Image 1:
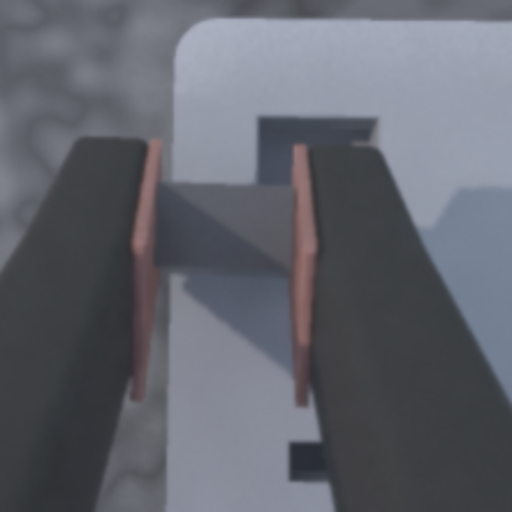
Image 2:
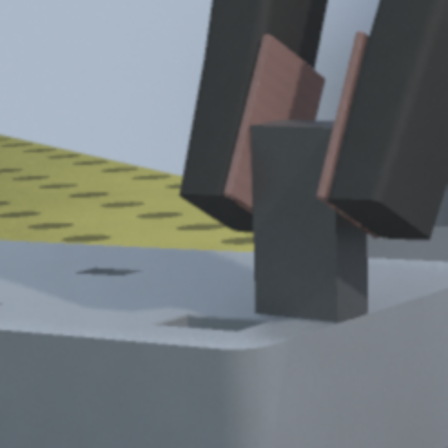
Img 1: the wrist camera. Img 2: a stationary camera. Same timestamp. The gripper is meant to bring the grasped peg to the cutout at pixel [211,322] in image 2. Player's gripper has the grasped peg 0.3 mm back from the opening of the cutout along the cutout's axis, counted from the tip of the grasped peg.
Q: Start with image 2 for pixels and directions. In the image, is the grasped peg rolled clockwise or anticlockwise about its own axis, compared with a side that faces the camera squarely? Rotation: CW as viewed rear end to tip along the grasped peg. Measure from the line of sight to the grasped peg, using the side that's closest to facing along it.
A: Clockwise
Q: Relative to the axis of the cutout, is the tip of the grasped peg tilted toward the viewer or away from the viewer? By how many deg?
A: 1° away
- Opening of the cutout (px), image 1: [318, 154]
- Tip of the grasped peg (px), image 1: [229, 239]
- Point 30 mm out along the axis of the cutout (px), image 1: [337, 123]
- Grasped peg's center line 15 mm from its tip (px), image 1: [226, 232]
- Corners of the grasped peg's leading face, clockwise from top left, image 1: [172, 202], [288, 206], [287, 277], [169, 273]
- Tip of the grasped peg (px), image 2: [311, 313]
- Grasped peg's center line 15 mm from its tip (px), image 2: [309, 211]
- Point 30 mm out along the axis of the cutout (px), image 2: [201, 117]
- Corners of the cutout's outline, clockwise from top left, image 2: [152, 324], [187, 314], [270, 320], [236, 331]
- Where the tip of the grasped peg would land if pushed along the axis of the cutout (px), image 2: [311, 315]
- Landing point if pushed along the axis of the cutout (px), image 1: [229, 239]
